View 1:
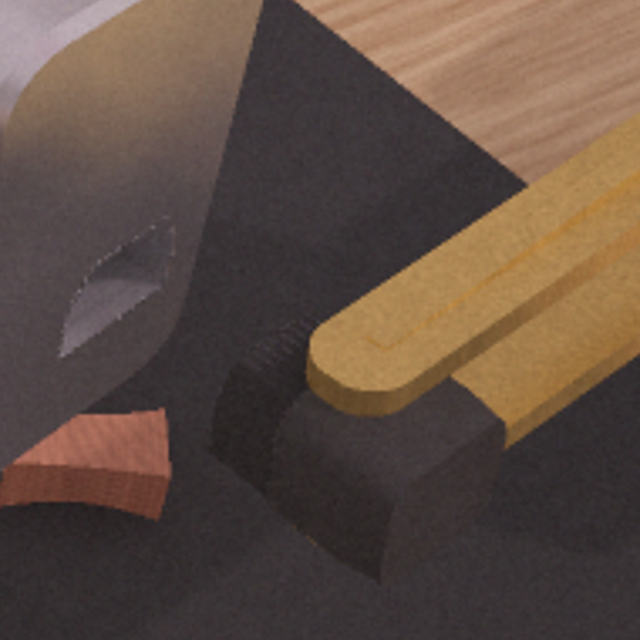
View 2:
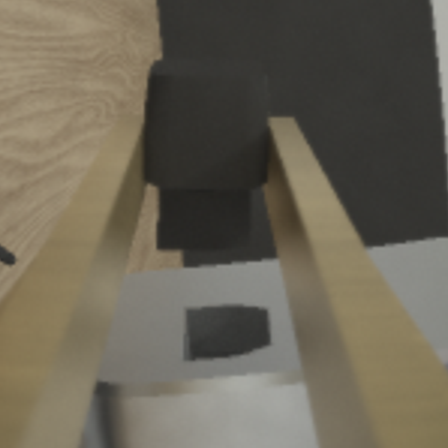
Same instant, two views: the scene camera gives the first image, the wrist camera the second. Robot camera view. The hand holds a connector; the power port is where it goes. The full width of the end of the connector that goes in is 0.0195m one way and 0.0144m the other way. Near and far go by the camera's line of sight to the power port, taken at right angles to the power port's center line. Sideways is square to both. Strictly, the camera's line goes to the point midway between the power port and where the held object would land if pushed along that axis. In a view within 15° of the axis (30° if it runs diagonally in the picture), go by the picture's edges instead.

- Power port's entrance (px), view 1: (120, 283)
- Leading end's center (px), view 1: (266, 375)
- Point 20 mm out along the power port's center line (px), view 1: (240, 377)
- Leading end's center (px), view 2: (203, 232)
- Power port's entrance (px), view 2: (226, 330)
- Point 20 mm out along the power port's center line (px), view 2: (216, 227)
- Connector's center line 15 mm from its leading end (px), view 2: (206, 144)
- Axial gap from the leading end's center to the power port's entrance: 21.0 mm
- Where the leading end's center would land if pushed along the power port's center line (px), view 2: (215, 342)
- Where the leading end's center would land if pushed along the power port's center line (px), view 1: (141, 277)
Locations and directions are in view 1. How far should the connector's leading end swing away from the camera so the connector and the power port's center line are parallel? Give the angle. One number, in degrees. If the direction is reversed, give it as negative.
-7
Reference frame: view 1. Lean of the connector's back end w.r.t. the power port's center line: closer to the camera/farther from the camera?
Closer
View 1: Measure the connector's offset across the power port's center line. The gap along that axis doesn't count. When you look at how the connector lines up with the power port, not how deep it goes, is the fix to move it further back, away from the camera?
No
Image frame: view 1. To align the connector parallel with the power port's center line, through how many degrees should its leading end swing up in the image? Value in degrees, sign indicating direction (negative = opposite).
2
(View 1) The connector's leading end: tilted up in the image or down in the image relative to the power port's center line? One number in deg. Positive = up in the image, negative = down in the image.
-2
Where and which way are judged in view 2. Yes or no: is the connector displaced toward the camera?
Yes
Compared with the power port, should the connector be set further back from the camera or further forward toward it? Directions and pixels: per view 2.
Further back
